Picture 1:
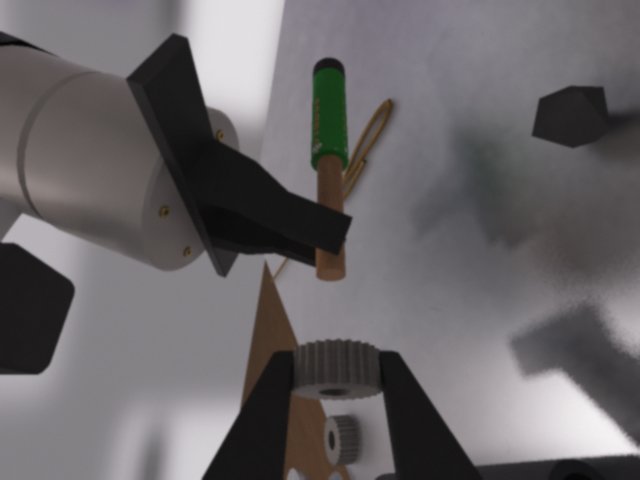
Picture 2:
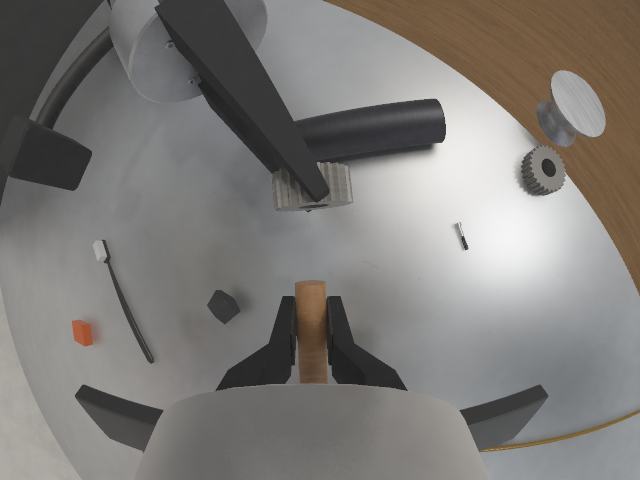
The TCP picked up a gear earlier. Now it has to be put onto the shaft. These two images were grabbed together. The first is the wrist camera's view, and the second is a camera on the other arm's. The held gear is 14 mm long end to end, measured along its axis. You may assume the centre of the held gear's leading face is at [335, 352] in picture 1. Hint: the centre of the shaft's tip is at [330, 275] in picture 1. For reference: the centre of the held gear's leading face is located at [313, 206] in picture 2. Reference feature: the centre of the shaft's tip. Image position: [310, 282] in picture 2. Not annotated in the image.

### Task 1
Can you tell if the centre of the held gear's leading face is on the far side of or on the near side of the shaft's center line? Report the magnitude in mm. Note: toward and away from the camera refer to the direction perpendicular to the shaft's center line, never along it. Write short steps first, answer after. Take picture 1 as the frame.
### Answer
Picture 1: leading end at [335, 352], shaft at [330, 275]
Picture 2: leading end at [313, 206], shaft at [310, 282]
Let g be the gap along the axis, d the offset away from picture 1's camera, and s the offset to the right in picture 1
s ≈ 1.6 mm
In picture 1 it looks 29.1 mm out along the axis: 0.91 g + 0.42 d = 29.1
In picture 2 it looks 2.5 mm across the axis (right is positive): 0.99 d - 0.1 s = 2.5
Solving: g = 30.7 mm, d = 2.7 mm
Final answer: far side, 2.7 mm
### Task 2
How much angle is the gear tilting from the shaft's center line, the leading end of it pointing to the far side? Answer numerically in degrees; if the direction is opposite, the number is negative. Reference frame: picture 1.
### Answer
4
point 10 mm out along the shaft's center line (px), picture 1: [331, 298]
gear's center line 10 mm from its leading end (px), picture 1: [336, 380]
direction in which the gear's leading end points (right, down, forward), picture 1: [0.00, -0.84, 0.55]
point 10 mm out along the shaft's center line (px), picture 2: [309, 258]
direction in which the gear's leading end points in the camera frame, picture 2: [0.10, 1.00, 0.01]
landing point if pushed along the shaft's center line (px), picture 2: [316, 281]
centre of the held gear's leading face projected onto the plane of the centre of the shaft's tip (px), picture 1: [334, 278]
